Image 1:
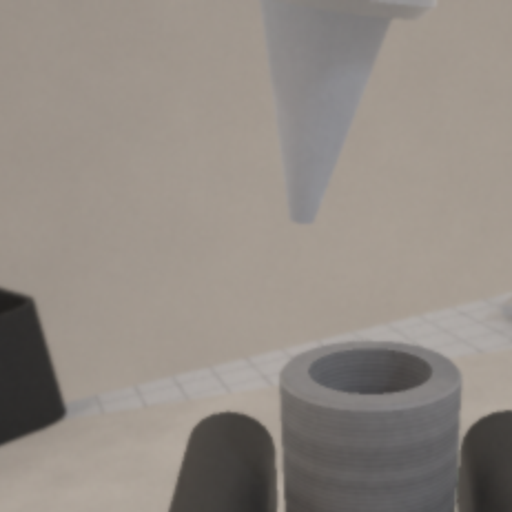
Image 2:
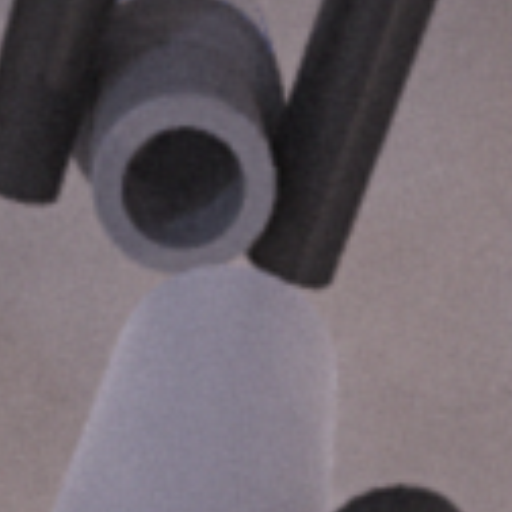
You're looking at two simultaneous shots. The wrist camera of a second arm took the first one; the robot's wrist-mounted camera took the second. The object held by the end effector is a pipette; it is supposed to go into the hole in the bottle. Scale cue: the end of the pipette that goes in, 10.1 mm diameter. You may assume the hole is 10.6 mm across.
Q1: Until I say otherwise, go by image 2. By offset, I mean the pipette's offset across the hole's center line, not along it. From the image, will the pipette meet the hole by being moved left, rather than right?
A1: Yes
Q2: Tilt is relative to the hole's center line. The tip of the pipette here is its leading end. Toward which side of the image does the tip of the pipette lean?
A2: Right
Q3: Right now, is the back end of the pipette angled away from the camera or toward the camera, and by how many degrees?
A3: Toward the camera, 5 degrees
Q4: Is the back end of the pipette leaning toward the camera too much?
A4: Yes
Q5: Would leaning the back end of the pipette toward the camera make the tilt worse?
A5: Yes
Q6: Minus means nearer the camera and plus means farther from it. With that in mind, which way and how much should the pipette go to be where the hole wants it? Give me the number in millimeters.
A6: -6.2 mm
